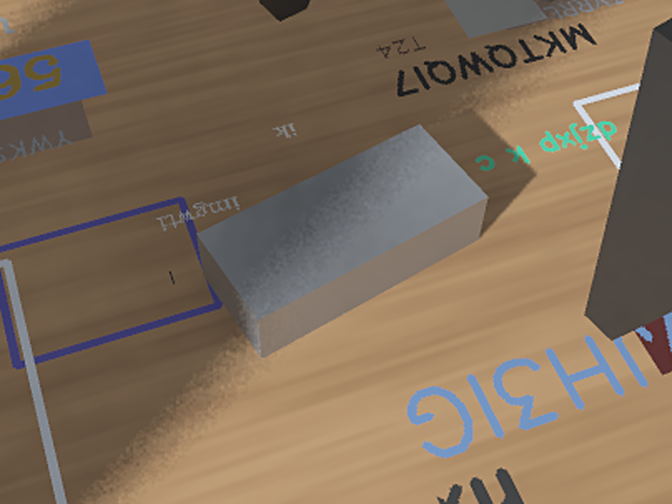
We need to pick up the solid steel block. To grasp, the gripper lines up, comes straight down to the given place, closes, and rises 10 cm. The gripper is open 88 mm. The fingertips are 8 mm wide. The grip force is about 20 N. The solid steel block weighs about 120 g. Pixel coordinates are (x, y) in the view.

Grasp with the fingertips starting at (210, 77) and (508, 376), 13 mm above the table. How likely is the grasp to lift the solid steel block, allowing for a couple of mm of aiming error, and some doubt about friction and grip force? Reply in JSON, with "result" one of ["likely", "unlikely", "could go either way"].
{"result": "could go either way"}
